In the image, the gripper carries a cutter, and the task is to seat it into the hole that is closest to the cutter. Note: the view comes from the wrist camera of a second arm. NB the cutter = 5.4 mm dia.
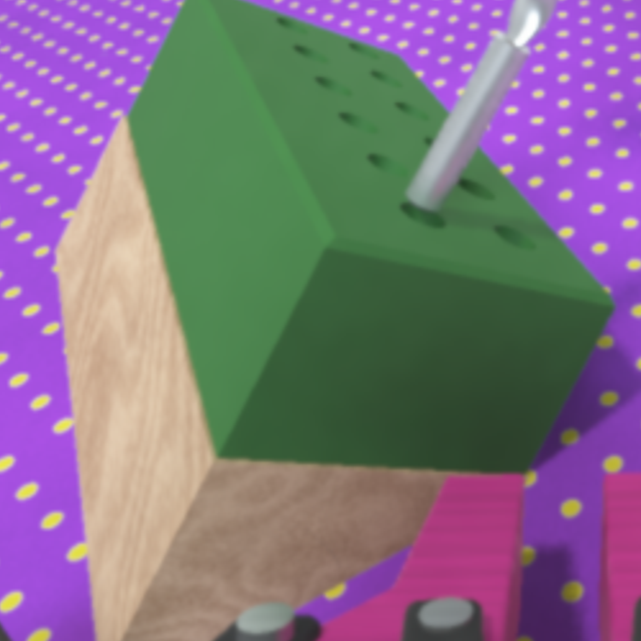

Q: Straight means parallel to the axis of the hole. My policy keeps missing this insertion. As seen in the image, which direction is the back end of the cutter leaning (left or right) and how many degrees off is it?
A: Right, 2 degrees
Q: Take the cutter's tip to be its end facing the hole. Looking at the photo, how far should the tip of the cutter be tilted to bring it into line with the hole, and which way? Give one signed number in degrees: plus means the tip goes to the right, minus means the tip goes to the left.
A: 2°
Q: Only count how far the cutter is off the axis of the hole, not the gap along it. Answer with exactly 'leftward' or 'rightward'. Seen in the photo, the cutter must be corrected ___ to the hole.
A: rightward
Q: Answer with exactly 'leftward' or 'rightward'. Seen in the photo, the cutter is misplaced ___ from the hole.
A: leftward
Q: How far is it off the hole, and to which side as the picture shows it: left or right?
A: 0.9 mm to the left
